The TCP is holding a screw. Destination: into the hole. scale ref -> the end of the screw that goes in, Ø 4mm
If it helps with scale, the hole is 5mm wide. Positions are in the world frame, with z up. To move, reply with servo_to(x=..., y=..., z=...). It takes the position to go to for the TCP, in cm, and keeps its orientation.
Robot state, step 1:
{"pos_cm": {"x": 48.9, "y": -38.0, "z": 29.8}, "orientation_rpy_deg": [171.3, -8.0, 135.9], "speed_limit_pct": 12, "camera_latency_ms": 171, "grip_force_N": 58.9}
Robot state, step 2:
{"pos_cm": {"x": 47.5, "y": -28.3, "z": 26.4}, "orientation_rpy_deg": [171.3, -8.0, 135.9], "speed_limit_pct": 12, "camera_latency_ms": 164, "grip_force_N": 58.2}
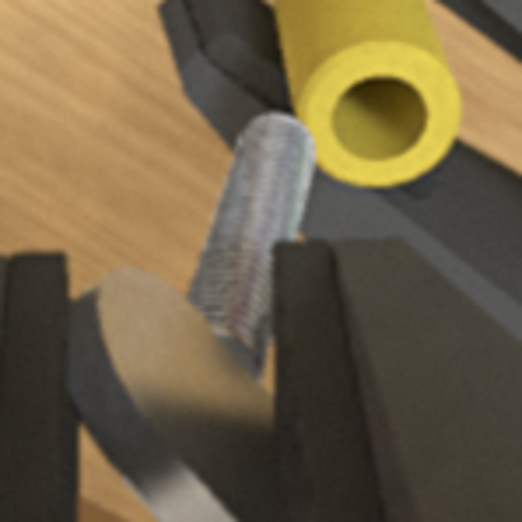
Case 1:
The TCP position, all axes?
{"x": 47.5, "y": -28.3, "z": 26.4}
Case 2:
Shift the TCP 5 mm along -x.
servo_to(x=47.0, y=-28.3, z=26.4)
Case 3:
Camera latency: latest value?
164 ms
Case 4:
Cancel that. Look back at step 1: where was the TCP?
{"x": 48.9, "y": -38.0, "z": 29.8}
